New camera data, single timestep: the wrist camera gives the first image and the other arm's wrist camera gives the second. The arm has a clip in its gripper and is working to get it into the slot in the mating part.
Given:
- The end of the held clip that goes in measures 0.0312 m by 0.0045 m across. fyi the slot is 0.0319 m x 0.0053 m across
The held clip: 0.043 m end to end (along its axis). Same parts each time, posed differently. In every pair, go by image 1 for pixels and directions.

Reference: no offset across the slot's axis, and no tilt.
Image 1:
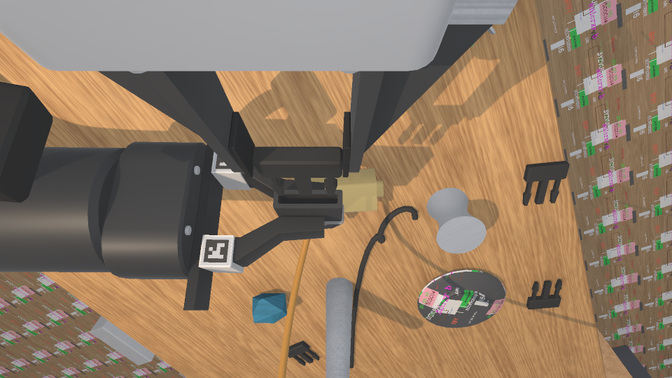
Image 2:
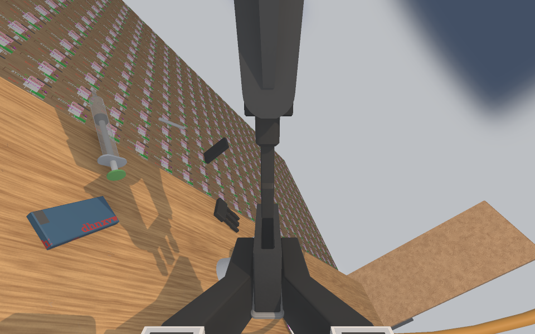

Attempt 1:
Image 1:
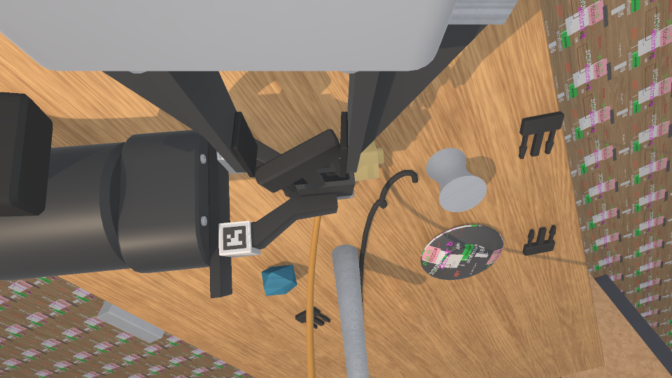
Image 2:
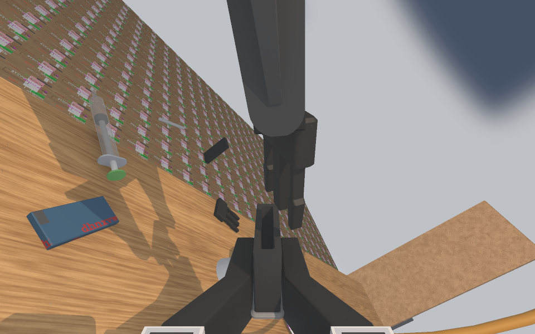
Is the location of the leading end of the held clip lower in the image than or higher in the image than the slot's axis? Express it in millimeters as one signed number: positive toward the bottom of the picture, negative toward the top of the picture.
6
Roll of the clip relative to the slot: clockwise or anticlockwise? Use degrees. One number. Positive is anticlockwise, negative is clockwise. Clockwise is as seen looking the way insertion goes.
21

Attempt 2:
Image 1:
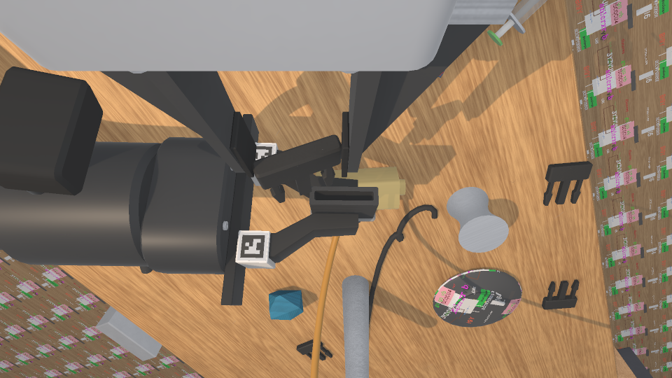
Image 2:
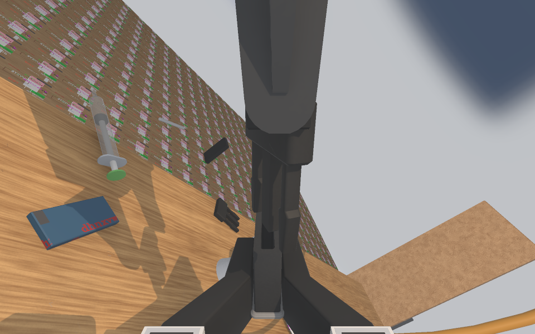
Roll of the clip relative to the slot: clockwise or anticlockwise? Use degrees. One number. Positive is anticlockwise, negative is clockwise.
22

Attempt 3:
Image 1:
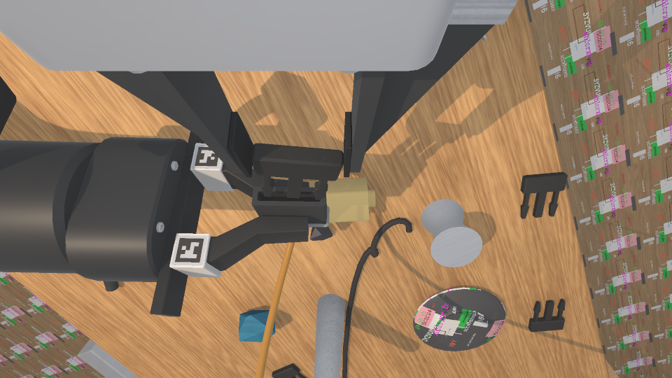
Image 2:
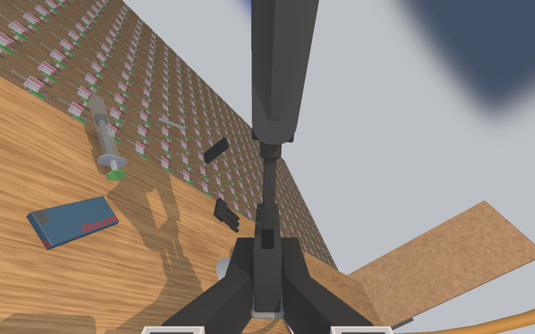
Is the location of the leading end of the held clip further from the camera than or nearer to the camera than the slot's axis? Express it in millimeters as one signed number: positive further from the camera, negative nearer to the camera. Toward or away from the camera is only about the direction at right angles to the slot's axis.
-1
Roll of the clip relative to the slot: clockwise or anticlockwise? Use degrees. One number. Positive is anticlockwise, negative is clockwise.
1
